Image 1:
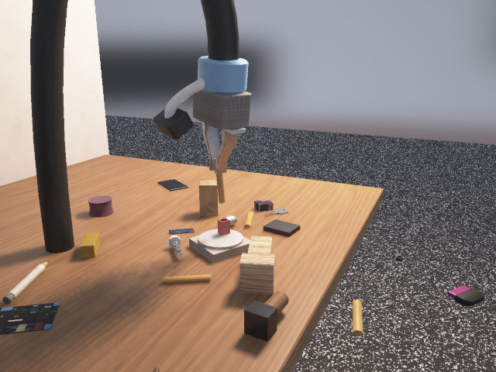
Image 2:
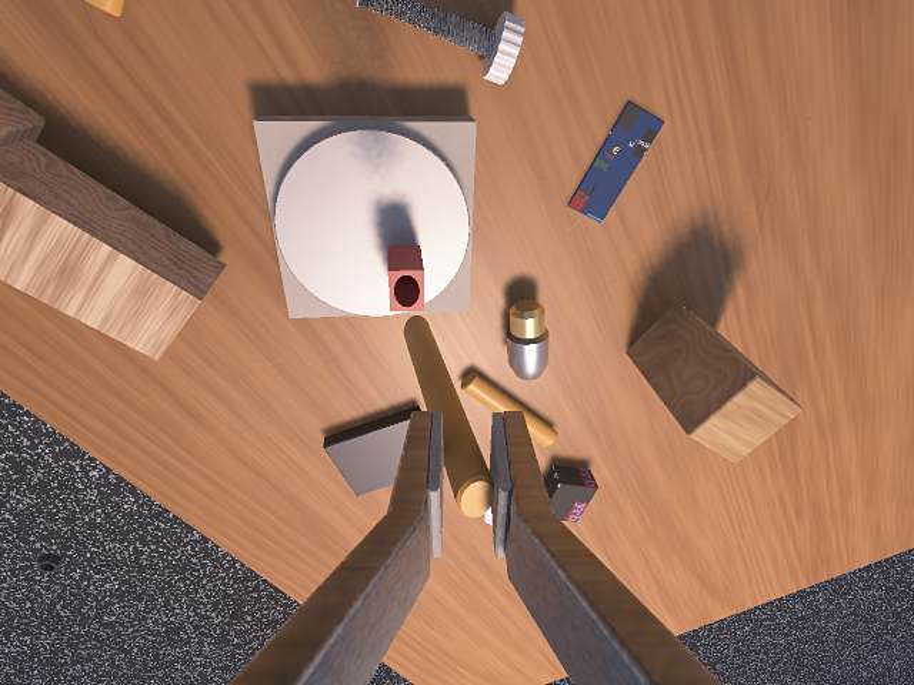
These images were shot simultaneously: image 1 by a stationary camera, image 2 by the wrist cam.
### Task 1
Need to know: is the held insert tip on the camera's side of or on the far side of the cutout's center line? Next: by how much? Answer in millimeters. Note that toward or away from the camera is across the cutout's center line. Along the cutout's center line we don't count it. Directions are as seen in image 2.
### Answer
1.0 mm to the camera's side
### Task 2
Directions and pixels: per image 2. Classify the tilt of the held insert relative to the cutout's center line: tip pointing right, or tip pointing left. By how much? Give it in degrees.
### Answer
7 degrees left
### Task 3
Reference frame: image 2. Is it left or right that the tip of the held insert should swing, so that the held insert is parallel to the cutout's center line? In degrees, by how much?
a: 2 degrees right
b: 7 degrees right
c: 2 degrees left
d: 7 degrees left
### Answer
b
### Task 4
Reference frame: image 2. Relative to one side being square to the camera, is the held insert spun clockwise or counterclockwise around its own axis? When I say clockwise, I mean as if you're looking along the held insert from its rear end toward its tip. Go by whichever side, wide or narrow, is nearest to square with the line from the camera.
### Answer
Clockwise
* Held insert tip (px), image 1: (222, 202)
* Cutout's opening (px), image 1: (223, 219)
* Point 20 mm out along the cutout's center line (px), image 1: (223, 207)
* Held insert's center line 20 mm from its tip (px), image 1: (221, 190)
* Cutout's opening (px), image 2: (406, 291)
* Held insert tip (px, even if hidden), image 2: (416, 330)
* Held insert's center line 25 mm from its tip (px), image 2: (434, 381)
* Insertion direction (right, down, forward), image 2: [-0.12, -0.53, 0.84]
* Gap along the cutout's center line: 27.8 mm
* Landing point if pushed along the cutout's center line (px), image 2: (412, 288)
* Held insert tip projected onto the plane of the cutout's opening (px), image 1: (222, 219)
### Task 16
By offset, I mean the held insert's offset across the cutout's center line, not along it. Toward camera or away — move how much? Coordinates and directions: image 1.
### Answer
1.0 mm toward the camera.
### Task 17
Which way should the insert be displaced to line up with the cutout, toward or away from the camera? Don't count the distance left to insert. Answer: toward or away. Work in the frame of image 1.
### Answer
toward
